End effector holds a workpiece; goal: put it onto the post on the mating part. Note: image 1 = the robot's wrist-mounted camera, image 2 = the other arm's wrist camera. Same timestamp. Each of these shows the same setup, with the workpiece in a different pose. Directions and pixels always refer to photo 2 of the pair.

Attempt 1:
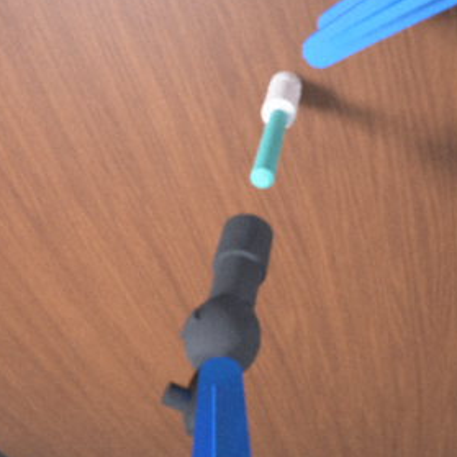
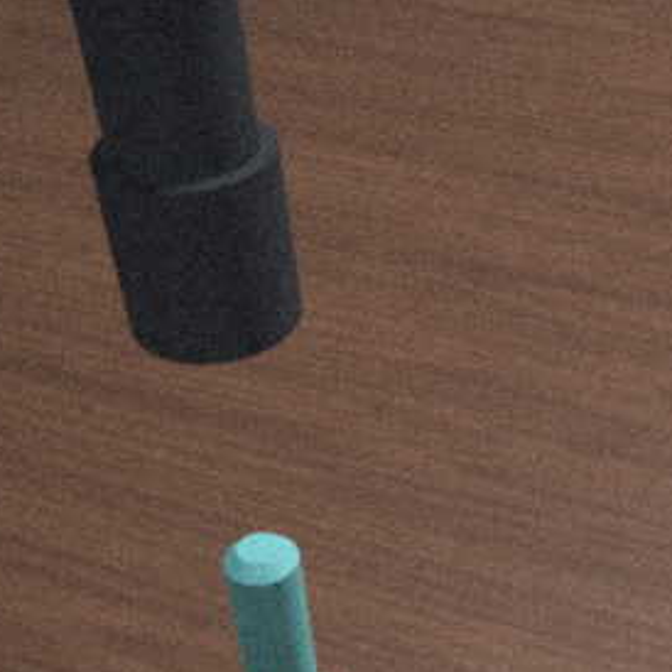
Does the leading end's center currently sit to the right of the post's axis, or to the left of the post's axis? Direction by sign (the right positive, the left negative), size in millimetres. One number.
0
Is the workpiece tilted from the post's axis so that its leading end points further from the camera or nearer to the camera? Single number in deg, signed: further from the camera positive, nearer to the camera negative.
0.5
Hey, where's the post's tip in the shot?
(259,547)
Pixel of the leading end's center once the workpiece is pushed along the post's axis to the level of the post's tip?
(258,547)
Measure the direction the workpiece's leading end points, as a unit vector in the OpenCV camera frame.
[0.00, 0.74, 0.68]

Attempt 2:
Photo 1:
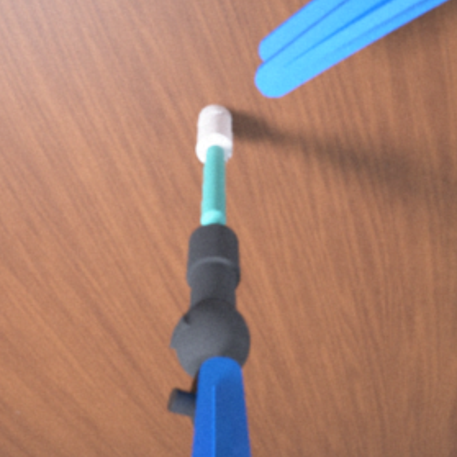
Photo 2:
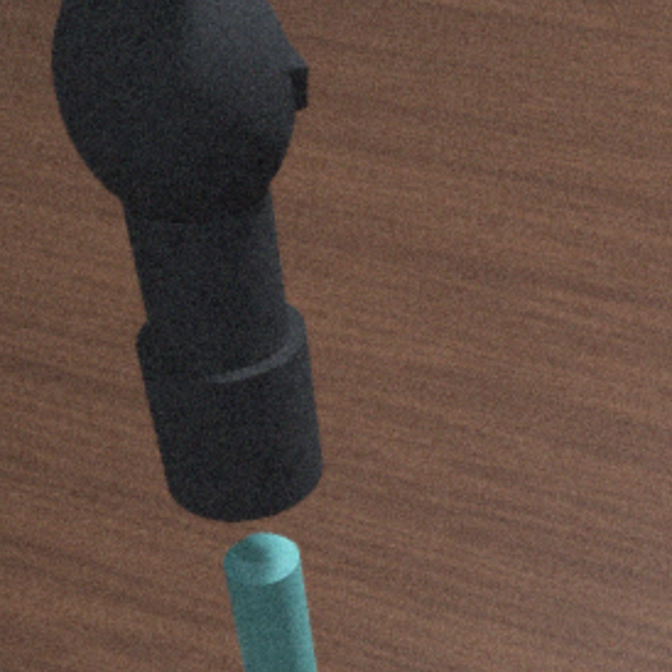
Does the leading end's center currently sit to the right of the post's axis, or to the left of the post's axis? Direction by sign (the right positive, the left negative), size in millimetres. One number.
0
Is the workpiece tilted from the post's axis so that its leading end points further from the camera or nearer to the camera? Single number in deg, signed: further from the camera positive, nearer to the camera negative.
0.0
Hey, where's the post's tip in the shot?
(259,547)
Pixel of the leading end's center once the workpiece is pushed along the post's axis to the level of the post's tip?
(259,547)
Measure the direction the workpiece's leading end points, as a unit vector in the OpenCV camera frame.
[-0.01, 0.75, 0.67]

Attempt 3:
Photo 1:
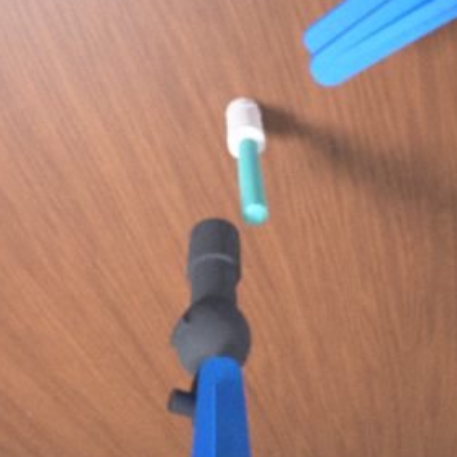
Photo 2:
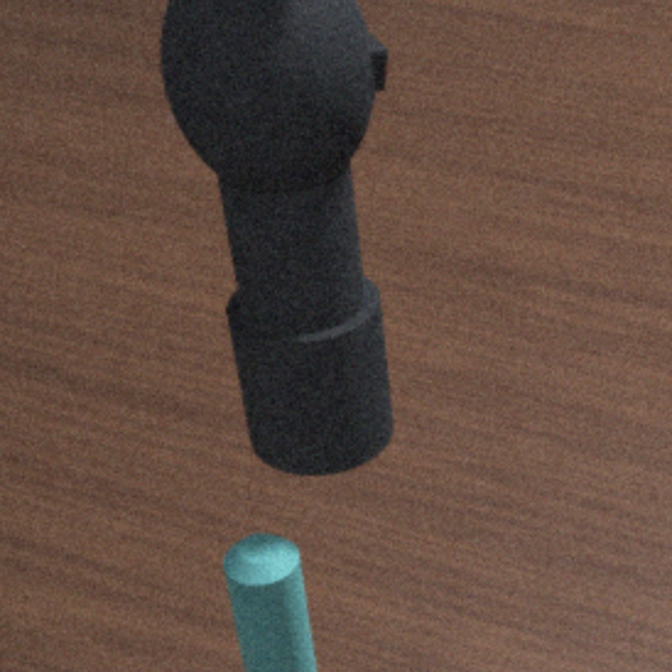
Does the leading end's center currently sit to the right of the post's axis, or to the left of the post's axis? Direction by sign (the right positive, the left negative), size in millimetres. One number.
8
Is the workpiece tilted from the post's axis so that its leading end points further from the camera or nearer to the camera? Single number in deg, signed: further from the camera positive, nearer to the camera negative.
-1.8
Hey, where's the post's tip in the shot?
(259,547)
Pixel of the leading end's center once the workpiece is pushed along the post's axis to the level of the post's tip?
(328,479)
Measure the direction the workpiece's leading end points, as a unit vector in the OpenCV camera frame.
[0.01, 0.76, 0.65]
